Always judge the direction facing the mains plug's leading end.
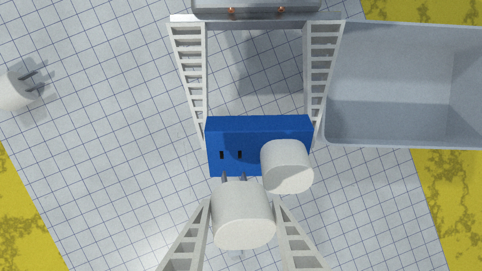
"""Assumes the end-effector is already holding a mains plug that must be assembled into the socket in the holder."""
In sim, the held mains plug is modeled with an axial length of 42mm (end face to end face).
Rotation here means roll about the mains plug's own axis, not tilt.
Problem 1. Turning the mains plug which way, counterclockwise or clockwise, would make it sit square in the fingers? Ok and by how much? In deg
16° clockwise
